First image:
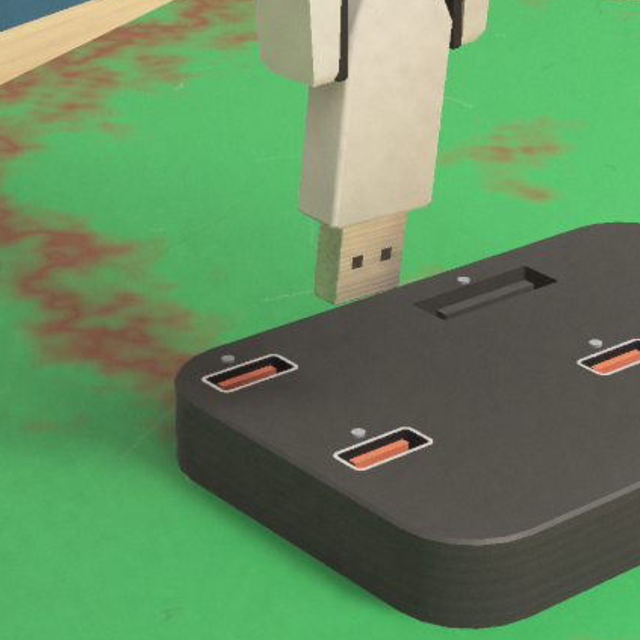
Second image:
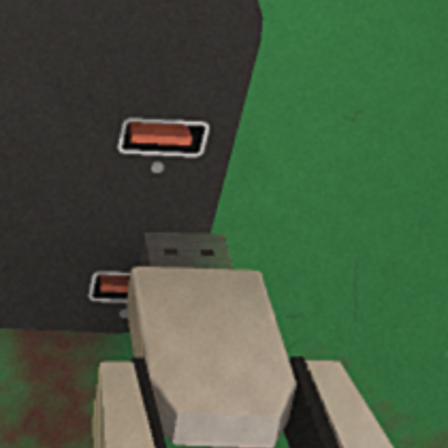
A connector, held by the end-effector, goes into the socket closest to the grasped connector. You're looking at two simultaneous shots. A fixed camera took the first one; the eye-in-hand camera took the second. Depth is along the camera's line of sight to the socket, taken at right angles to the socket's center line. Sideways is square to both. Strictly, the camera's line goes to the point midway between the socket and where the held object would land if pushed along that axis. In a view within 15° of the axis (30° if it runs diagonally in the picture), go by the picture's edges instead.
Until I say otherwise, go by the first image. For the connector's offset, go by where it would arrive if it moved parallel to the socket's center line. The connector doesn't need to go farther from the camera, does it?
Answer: No, it doesn't.
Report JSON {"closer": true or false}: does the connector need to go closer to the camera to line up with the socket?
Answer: {"closer": true}
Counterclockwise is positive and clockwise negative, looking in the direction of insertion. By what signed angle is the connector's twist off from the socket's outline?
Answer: +4°
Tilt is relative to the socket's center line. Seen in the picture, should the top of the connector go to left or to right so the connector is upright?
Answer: left
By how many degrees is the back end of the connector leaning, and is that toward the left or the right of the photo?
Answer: 5°, toward the right.
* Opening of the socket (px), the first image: [383, 448]
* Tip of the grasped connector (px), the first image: [356, 291]
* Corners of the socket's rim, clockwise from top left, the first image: [335, 455], [406, 428], [431, 441], [359, 469]
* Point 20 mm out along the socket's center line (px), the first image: [385, 316]
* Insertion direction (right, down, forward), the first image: [-0.04, 0.89, 0.45]
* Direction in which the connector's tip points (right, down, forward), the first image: [-0.13, 0.89, 0.44]
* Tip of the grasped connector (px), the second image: [182, 245]
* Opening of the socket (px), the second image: [163, 137]
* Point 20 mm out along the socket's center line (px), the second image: [186, 206]
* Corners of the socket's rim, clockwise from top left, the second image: [126, 121], [206, 125], [199, 153], [121, 149]
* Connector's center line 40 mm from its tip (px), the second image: [221, 412]
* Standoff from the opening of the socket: 21.7 mm
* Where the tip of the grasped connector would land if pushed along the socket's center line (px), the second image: [157, 168]
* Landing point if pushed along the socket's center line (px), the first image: [355, 433]
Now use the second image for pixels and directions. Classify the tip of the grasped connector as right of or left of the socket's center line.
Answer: Left
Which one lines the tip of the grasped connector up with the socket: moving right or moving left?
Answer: Right
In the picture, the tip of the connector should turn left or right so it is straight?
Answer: left
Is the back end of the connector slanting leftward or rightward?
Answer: It slants leftward.
